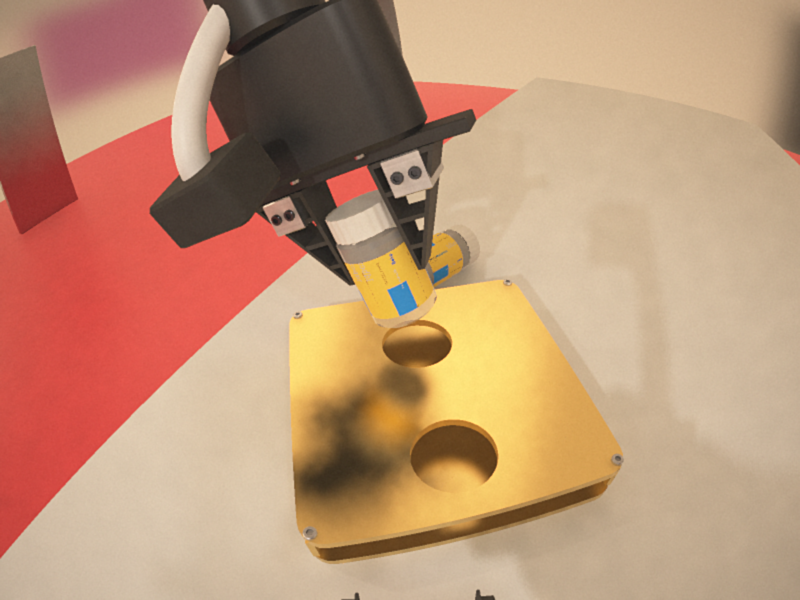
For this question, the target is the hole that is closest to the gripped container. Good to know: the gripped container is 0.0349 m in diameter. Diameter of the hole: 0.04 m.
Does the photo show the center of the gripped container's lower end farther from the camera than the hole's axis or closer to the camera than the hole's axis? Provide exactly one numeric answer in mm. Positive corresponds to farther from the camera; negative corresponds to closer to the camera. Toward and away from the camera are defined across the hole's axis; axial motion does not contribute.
-5.1
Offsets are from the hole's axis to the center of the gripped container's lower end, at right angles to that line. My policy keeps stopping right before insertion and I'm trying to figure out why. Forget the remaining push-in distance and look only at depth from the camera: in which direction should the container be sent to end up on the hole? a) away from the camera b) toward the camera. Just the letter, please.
a
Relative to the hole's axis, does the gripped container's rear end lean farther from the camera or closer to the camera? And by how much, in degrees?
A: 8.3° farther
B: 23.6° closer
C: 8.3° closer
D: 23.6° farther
A
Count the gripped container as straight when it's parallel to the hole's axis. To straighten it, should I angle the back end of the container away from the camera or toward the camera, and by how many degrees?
Toward the camera, 8.3 degrees
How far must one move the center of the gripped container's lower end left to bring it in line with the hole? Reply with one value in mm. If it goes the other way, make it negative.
-5.1
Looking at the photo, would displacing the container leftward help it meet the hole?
No
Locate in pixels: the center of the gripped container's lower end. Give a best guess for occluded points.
(406, 309)
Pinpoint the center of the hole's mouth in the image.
(417, 342)
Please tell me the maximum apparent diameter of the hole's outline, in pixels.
70 px
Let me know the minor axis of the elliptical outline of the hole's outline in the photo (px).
48 px
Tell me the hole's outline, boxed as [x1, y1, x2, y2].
[381, 319, 452, 367]
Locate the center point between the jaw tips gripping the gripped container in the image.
(389, 270)
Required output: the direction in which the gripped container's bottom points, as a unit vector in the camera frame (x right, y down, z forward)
[0.38, 0.81, 0.46]
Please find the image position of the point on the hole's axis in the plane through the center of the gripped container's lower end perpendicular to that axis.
(415, 302)
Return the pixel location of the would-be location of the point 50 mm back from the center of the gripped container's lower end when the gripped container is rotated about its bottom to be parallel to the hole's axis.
(402, 223)
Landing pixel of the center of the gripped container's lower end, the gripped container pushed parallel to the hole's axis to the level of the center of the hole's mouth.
(408, 349)
